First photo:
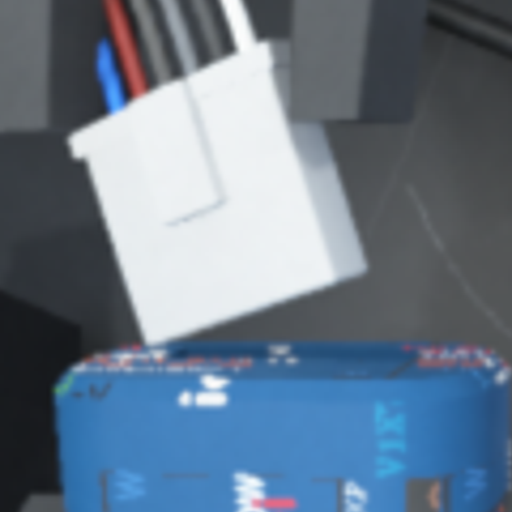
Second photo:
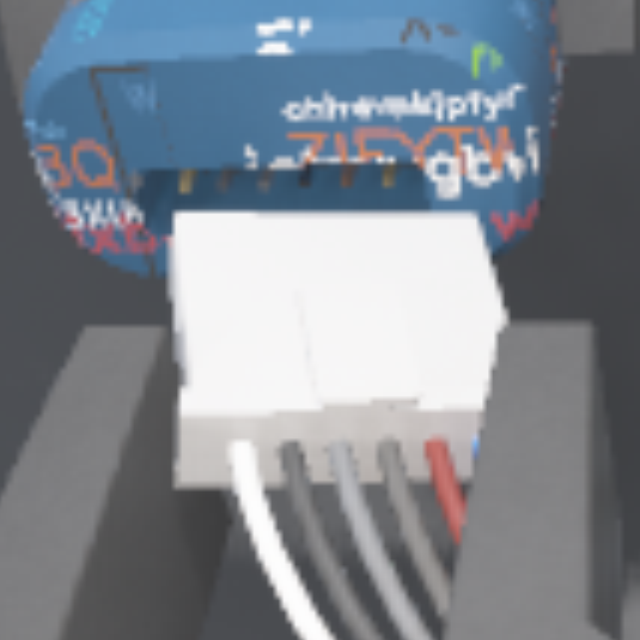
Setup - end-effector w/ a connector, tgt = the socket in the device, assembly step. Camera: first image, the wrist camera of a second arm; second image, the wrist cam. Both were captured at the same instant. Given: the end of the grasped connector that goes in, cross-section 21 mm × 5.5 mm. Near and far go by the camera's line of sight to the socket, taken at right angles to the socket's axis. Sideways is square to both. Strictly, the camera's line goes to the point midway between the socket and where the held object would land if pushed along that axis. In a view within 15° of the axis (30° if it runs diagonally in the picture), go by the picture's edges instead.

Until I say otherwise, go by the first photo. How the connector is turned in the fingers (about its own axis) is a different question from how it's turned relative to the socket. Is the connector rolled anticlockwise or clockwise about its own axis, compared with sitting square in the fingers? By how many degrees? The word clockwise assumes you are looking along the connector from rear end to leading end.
17 degrees clockwise
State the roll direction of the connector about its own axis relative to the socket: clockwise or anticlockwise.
Clockwise
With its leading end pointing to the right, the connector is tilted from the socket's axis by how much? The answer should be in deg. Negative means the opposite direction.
17
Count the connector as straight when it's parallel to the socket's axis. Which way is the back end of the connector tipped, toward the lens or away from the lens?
Away from the lens
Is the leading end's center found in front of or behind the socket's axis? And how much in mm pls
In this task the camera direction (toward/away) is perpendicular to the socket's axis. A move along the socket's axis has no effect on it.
2 mm behind
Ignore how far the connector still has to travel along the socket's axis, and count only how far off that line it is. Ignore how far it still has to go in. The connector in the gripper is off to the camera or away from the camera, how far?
Away from the camera, 2 mm.
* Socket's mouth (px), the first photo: [291, 353]
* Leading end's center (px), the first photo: [254, 310]
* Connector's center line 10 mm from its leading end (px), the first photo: [217, 197]
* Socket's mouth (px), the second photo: [279, 198]
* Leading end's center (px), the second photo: [323, 243]
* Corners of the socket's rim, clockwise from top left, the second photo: [127, 171], [422, 160], [434, 227], [147, 235]
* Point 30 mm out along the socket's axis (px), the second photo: [178, 531]
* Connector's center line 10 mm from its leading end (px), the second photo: [342, 340]
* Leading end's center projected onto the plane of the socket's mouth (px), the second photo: [333, 211]
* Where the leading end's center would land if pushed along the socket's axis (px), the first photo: [255, 350]
